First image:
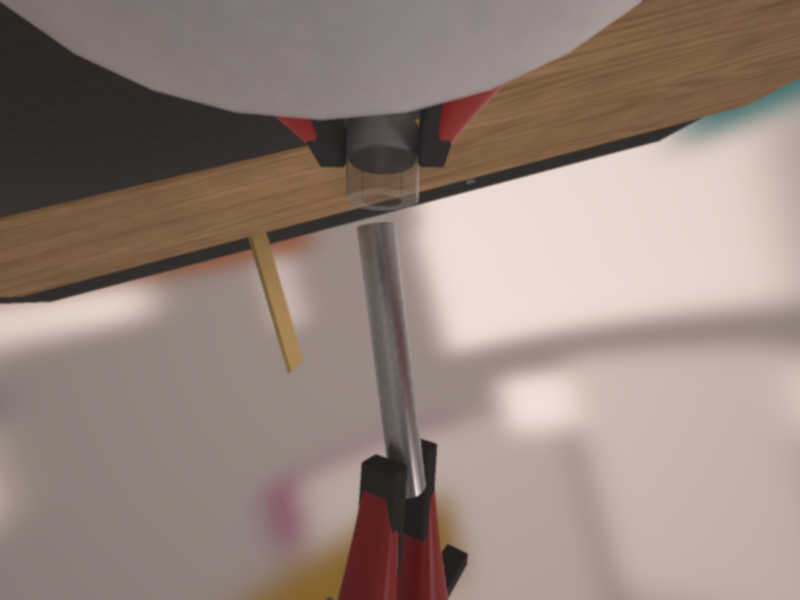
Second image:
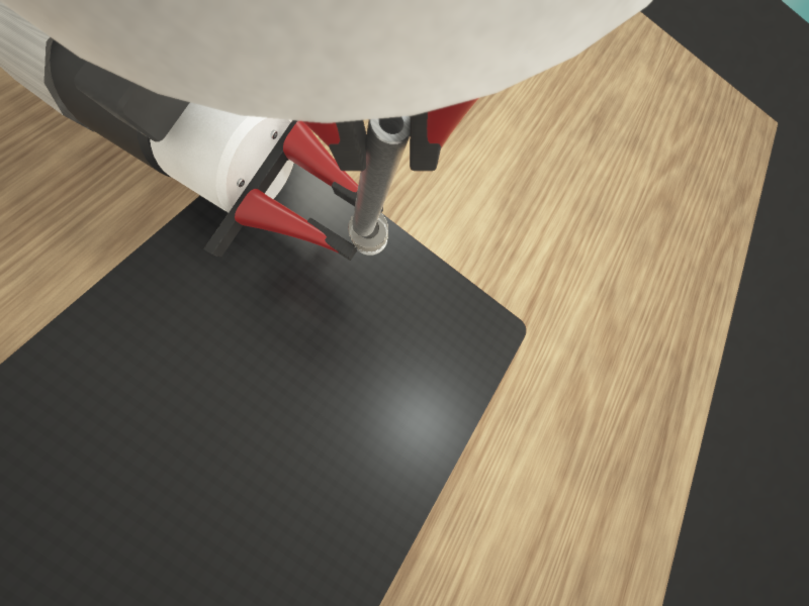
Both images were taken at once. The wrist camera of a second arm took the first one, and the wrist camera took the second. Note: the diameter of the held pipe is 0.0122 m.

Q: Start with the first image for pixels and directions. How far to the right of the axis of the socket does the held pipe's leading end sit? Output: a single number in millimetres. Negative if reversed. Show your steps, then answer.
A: Tip at (376, 225), socket at (382, 201)
Gap along the axis ≈ 8.1 mm
Pushed straight in, it lands at (376, 199)
Its miss has a component of 6.4 px to the left
Scale that way ≈ 3.15 px/mm
Offset = 6.4 / 3.15 = 2.0 mm
Answer: -2.0
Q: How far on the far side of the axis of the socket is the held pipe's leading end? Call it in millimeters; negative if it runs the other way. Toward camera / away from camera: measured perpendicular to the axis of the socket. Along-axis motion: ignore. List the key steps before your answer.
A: The first image: tip at (376, 225), socket at (382, 201)
The second image: tip at (363, 225), socket at (368, 227)
Let g be the gap along the axis, d the offset away from the first image's camera, and s the offset to the right in the first image
s ≈ -2.0 mm
In the first image it looks 7.3 mm out along the axis: 0.96 g + 0.28 d = 7.3
In the second image it looks 1.6 mm out along the axis: 0.26 g - 0.68 d + 0.68 s = 1.6
Solving: g = 8.0 mm, d = -1.3 mm
Answer: -1.3
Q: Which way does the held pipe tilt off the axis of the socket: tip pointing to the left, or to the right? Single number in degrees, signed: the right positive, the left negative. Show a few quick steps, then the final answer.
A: Tip at (376, 225)
50 mm back along its center line: (394, 377)
If it were straight, that would be at (375, 383)
The difference has a component of 19.1 px to the right
At about 3.08 px/mm, that's 19.1 / 3.08 = 6.2 mm
Its tail end leans asin(6.2 / 50) = 7° that way, so its tip points to the left
Answer: -7
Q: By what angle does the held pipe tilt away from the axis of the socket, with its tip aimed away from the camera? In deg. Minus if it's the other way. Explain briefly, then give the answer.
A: Tip at (376, 225)
50 mm back along its center line: (394, 377)
If it were straight, that would be at (375, 383)
The difference has a component of 3.4 px further from the camera
At about 0.82 px/mm, that's 3.4 / 0.82 = 4.1 mm
Its tail end leans asin(4.1 / 50) = 5° that way, so its tip points nearer to the camera
Answer: -5
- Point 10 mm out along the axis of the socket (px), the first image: (382, 232)
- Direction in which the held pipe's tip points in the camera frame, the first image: [-0.12, -0.99, -0.10]
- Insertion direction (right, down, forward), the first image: [0.00, -1.00, -0.01]
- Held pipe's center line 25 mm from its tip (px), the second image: (368, 208)
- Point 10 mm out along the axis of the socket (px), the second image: (367, 222)
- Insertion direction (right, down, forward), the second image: [-0.07, 0.03, 1.00]
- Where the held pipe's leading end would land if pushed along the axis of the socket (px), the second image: (364, 229)
